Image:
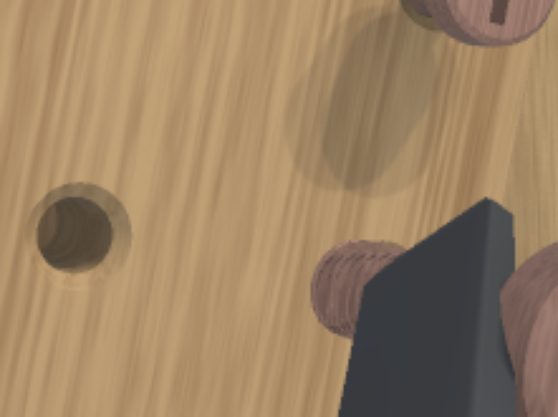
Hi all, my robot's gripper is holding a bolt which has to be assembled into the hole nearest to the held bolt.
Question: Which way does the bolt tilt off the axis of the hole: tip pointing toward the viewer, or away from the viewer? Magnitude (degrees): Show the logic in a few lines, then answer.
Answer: If it were straight, the bolt would be seen about 27° from end-on
It's seen about 29° from end-on
Its tail end leans 29 - 27 = 2° away from the viewer, so its tip points toward the viewer
Final answer: toward, 2°
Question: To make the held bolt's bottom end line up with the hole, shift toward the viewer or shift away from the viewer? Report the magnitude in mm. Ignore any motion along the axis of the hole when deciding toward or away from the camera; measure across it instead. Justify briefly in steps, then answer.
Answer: Tip at [353, 288], hole at [79, 236]
Gap along the axis ≈ 68.0 mm
Pushed straight in, it lands at [80, 216]
Its miss has a component of 4.8 px toward the viewer
Scale that way ≈ 8.93 px/mm
Offset = 4.8 / 8.93 = 0.5 mm
Final answer: away, 0.5 mm
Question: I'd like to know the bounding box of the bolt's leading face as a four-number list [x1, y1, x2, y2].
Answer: [309, 239, 395, 336]
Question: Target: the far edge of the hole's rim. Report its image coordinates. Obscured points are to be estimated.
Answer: [115, 246]
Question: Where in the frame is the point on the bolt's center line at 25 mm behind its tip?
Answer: [526, 337]
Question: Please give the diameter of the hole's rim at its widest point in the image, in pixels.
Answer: 78 px
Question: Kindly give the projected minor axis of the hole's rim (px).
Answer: 75 px
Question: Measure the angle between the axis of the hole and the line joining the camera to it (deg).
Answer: 19°
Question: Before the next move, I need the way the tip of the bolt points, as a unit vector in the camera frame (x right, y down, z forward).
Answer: [-0.55, -0.15, 0.82]
